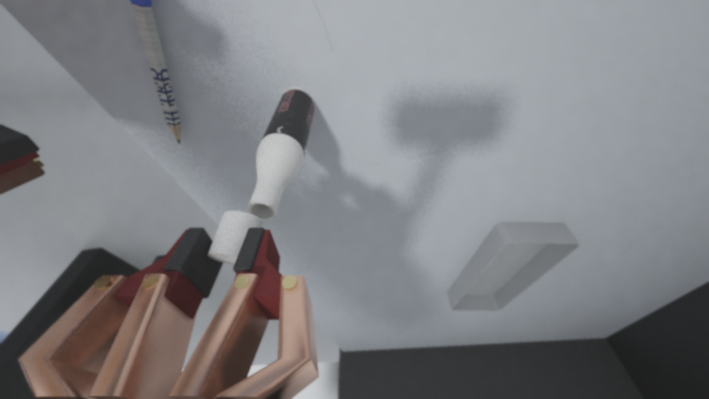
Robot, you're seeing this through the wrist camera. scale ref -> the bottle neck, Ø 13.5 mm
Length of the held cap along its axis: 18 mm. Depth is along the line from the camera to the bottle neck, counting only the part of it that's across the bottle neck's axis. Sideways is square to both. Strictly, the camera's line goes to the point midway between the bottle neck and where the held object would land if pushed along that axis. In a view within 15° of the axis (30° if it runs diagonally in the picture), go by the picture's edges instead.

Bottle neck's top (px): (262, 211)
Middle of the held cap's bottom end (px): (244, 219)
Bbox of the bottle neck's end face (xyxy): [247, 202, 276, 220]
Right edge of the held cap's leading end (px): (264, 224)
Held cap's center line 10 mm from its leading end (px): (237, 240)
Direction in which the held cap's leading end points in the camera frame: [0.10, -0.87, 0.49]
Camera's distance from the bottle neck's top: 13.0 cm
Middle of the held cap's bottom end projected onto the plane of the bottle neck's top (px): (251, 202)
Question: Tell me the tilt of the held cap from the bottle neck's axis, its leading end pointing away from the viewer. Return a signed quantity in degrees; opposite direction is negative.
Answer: -15.1
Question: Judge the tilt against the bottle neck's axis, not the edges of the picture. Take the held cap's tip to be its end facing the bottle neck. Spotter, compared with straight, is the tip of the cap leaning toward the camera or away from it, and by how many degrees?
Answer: Toward the camera, 15.1°
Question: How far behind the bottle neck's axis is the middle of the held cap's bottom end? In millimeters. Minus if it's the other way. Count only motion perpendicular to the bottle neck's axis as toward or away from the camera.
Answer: -4.1
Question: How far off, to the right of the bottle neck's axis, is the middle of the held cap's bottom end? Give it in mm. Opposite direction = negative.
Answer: -6.1
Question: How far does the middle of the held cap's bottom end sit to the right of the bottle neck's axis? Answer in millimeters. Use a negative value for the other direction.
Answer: -6.1
